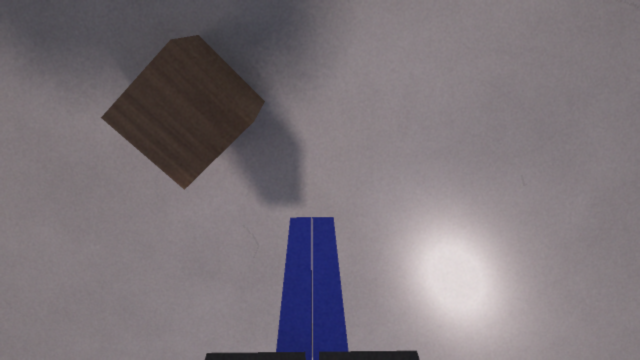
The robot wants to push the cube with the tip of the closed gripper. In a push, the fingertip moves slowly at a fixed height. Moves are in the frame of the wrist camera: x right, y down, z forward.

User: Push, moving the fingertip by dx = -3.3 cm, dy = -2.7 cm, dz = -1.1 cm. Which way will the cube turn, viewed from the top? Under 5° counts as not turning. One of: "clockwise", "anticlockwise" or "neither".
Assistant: clockwise
